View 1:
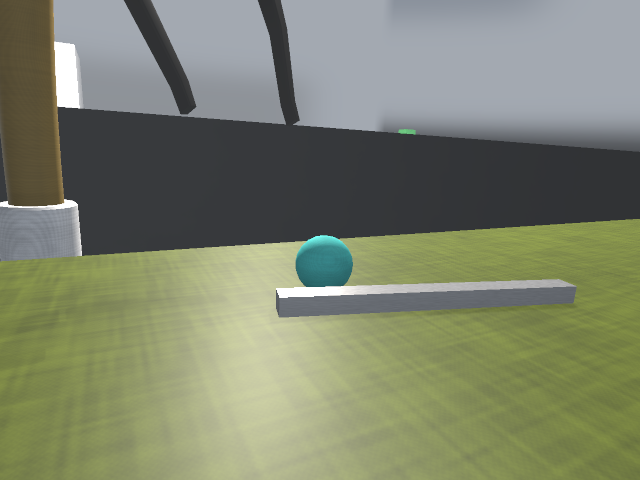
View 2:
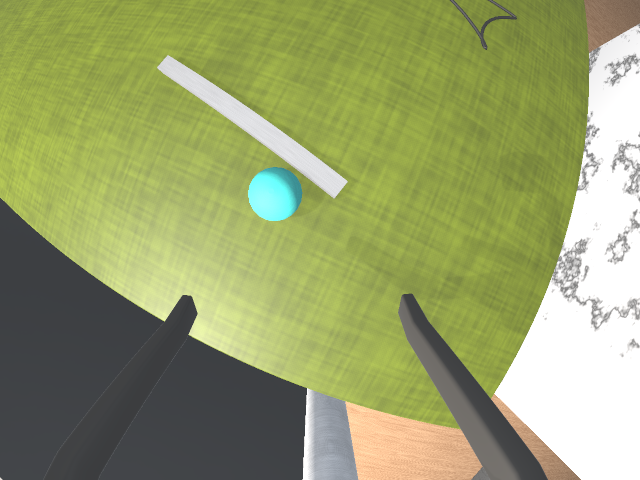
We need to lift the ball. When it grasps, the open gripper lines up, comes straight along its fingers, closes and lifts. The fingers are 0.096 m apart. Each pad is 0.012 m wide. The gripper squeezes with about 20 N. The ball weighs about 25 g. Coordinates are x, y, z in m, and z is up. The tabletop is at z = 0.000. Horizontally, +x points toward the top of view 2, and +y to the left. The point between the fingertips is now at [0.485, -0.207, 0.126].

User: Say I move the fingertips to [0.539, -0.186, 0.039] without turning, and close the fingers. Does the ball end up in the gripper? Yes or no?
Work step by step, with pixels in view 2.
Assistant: Open fingertips: [212, 203] and [339, 200]
Their height above the table: 0.039 m
Way in: clear.
The fingers overlap it by 0.003 m from their tips.
They meet a corner or a slope.
That's too steep for friction to hold.
Answer: No
